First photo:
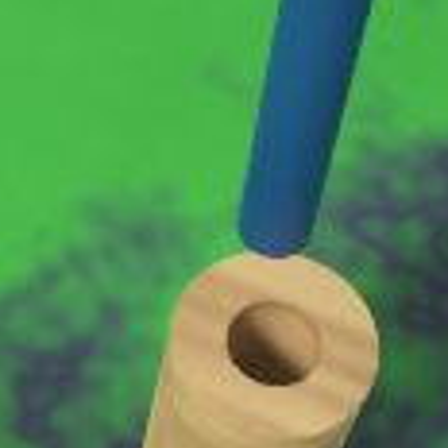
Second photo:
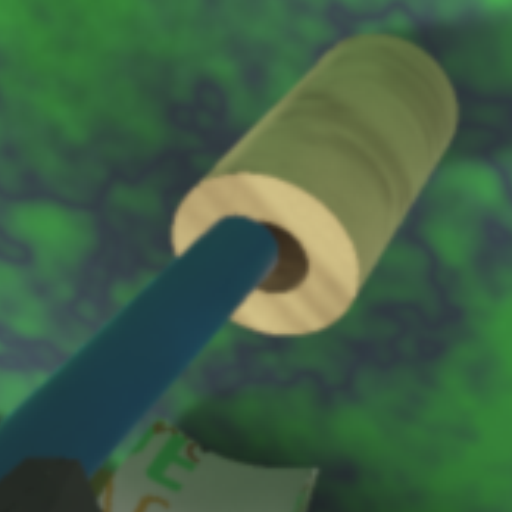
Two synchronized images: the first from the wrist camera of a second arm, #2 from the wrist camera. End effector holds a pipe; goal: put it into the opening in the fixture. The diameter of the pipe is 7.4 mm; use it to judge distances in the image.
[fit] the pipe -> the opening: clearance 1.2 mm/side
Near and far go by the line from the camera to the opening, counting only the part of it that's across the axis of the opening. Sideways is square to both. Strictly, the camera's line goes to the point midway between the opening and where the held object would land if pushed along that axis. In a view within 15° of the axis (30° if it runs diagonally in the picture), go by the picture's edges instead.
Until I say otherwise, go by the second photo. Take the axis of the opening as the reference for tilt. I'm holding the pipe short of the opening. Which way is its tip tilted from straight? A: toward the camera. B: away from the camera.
B

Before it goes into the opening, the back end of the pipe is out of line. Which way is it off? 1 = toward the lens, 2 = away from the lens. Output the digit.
1

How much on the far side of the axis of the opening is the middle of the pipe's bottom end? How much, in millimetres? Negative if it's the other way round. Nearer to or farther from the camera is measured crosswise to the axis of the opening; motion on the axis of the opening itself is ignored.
-7.0
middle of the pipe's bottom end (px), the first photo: (274, 226)
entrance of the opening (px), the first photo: (274, 342)
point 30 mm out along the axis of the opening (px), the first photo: (329, 188)
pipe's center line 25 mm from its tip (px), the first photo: (312, 59)
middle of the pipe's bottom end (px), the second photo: (242, 247)
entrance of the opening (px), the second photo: (266, 257)
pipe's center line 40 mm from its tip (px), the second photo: (47, 449)
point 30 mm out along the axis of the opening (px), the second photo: (152, 404)
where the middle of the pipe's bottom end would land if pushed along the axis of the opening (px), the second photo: (278, 204)
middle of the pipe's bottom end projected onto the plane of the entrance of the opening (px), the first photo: (258, 278)

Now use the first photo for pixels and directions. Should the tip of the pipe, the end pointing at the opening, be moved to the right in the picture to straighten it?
No
